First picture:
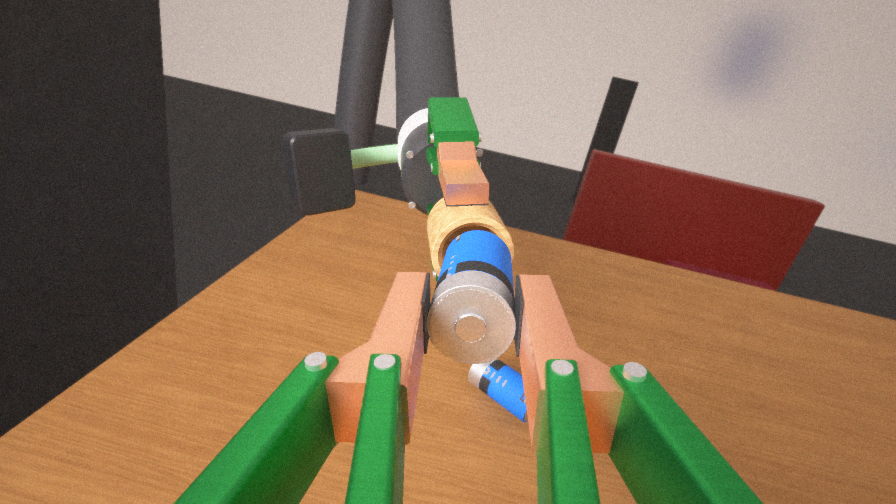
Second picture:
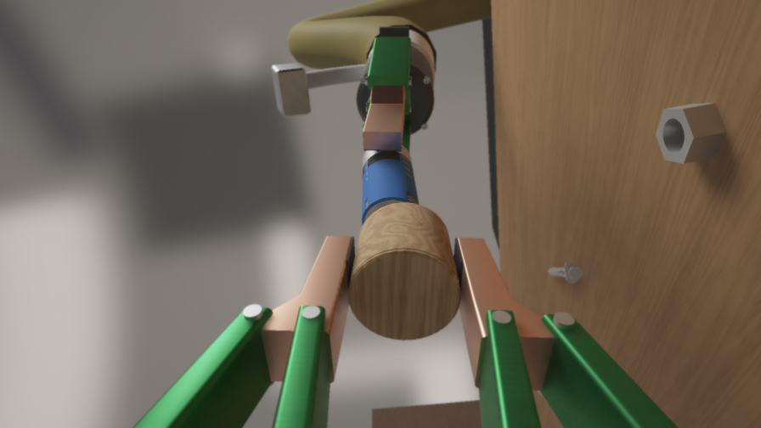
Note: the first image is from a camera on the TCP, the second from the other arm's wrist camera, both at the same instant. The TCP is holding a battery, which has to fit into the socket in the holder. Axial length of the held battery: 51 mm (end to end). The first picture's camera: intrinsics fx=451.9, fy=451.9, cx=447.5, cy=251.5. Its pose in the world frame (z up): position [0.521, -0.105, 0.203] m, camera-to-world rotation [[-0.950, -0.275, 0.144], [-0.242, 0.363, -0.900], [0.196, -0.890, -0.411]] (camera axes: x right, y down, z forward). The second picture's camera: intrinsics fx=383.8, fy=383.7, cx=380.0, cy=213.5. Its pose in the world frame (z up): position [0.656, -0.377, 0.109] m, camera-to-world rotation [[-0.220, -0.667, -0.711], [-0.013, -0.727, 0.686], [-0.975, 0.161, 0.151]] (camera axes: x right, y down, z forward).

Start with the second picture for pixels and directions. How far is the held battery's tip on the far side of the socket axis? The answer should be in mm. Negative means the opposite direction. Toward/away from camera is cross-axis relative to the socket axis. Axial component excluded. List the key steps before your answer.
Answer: The second picture: tip at [391, 221], socket at [403, 242]
The first picture: tip at [477, 261], socket at [473, 255]
Let g be the gap along the axis, d the offset away from the second picture's camera, and s the offset to the right in the second picture
s ≈ -5.3 mm
In the second picture it looks 9.1 mm out along the axis: 0.52 g - 0.86 d - 0.03 s = 9.1
In the first picture it looks 2.8 mm out along the axis: 0.46 g + 0.27 d + 0.85 s = 2.8
Solving: g = 16.2 mm, d = -0.6 mm
Answer: -0.6
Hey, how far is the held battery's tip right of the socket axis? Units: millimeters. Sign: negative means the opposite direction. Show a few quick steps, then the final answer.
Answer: Tip at [391, 221], socket at [403, 242]
Gap along the axis ≈ 16.2 mm
Pushed straight in, it lands at [390, 240]
Its miss has a component of 13.4 px left
Scale that way ≈ 2.52 px/mm
Offset = 13.4 / 2.52 = 5.3 mm
Answer: -5.3
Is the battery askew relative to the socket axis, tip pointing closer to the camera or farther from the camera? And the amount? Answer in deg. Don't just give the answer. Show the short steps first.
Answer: Tip at [391, 221]
50 mm back along its center line: [386, 162]
If it were straight, that would be at [394, 179]
The difference has a component of 17.6 px closer to the camera
At about 1.74 px/mm, that's 17.6 / 1.74 = 10.1 mm
Its back end leans asin(10.1 / 50) = 12° that way, so its tip points farther from the camera
Answer: Farther, 12 degrees
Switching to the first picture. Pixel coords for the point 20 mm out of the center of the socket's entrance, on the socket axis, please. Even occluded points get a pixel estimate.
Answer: [481, 277]
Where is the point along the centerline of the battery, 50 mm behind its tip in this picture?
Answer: [470, 326]
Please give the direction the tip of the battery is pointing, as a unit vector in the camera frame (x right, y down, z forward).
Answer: [0.10, -0.36, 0.93]
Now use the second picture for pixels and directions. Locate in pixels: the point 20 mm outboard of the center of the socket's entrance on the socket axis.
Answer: [403, 219]
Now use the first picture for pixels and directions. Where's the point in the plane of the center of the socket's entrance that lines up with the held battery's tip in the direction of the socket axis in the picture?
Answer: [471, 244]
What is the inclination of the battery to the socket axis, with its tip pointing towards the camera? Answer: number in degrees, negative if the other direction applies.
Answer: -8
